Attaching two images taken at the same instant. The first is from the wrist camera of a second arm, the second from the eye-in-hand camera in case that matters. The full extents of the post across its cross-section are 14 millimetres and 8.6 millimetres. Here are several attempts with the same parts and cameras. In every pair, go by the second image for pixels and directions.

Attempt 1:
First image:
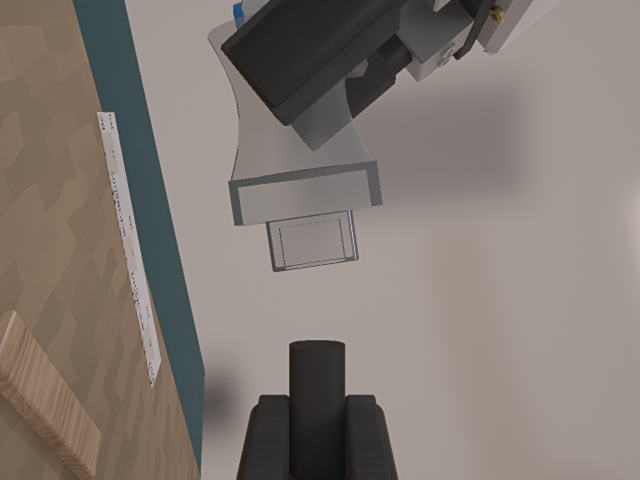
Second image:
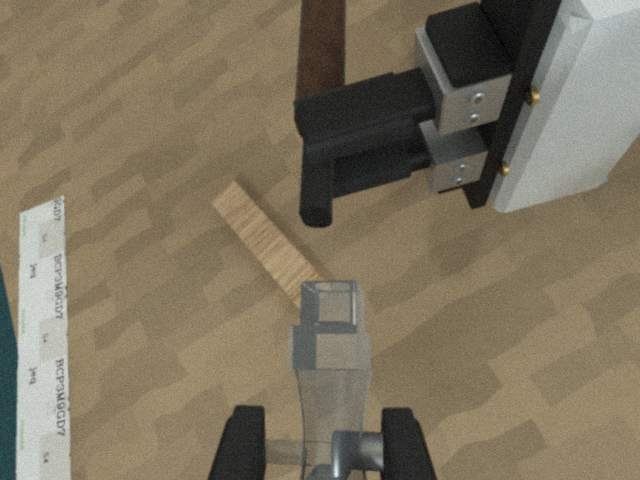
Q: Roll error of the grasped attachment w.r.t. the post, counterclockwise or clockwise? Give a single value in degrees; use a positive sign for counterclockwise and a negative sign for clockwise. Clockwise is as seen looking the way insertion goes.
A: 2

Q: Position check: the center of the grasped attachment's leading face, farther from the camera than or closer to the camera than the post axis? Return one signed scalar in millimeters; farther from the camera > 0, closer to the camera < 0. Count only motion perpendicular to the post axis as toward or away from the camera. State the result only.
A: -0.4

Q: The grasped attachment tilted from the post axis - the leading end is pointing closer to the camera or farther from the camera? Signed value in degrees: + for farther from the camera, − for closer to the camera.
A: -8

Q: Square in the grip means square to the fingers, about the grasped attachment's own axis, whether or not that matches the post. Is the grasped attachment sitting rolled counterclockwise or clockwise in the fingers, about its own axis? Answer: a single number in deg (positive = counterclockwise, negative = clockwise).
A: 11
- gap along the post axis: 20.4 mm

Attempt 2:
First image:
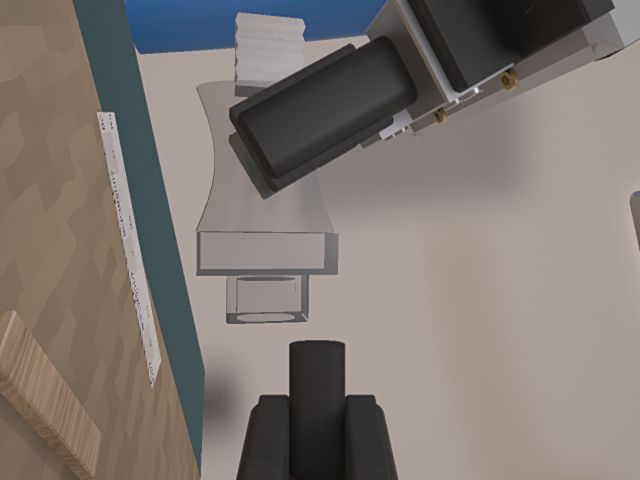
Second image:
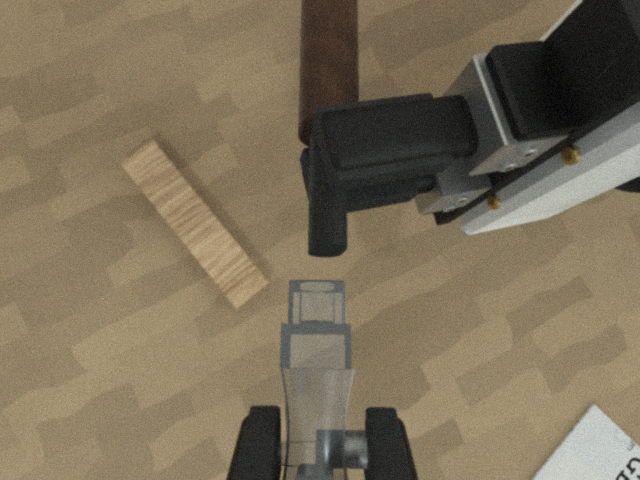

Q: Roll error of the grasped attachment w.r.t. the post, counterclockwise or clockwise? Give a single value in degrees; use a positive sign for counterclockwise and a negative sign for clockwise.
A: 11

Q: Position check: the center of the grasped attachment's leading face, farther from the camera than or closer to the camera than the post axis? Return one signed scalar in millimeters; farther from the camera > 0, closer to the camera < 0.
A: 12.4

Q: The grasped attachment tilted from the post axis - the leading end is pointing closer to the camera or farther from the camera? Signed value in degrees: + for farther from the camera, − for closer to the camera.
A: 1

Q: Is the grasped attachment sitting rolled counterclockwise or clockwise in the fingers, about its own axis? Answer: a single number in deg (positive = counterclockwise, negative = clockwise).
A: 0
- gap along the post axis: 6.8 mm

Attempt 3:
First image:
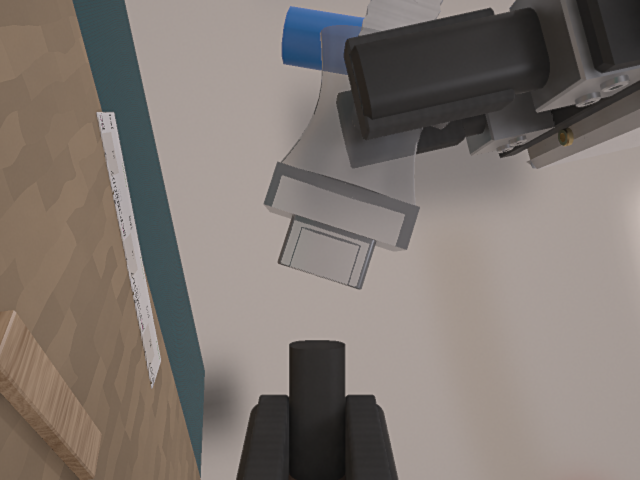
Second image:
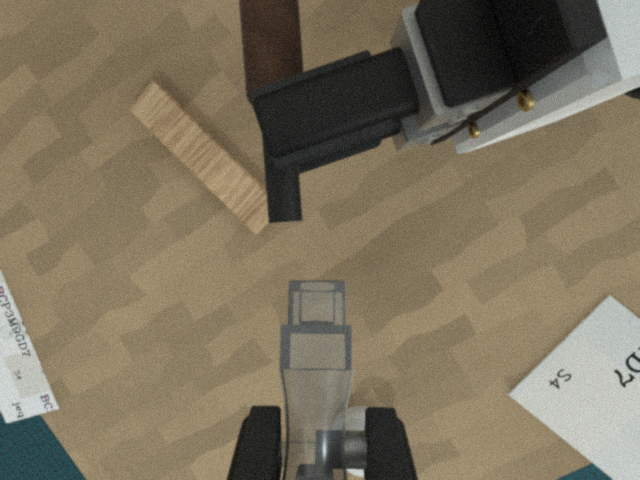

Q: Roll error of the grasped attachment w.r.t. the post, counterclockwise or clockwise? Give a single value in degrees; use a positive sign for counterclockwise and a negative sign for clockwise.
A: 0

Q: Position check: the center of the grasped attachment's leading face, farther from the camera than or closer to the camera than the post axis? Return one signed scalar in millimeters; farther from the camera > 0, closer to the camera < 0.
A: -0.6

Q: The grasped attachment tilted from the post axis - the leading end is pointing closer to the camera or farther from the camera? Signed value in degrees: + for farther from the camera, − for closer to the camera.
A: 18

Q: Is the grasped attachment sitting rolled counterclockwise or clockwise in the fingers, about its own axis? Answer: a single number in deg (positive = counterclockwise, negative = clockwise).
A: 0
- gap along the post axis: 17.8 mm
